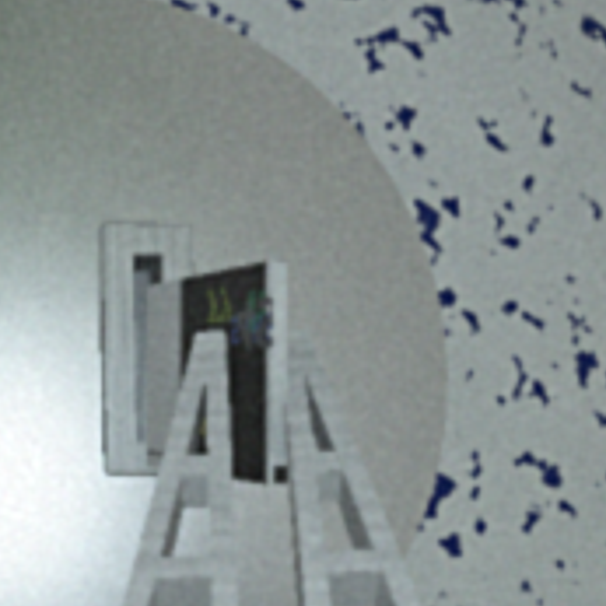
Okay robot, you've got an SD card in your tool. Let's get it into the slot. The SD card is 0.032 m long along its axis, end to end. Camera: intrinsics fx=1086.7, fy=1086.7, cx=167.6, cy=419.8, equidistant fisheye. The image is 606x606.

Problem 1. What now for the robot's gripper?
Tilt the SD card's back end 16° left and 4° up in the image, pivoting on its leading end. Move the SD card 0.0044 m up in the image. Then push it straight in.

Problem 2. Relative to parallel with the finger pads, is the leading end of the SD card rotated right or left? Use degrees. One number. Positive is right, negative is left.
-28
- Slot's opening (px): [149, 347]
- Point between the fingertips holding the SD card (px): [251, 344]
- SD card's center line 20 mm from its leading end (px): [226, 374]
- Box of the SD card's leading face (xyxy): [145, 286, 160, 467]
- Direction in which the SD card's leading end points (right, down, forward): [-0.44, -0.02, 0.90]
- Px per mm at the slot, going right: 7.3

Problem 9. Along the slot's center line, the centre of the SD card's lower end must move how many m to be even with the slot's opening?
Unclear when looking along the axis: probably 0.0000 to 0.0140 m. A look from the side would help.
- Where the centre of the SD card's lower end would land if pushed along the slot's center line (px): [149, 379]
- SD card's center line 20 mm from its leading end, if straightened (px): [179, 359]
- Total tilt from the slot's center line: 17°
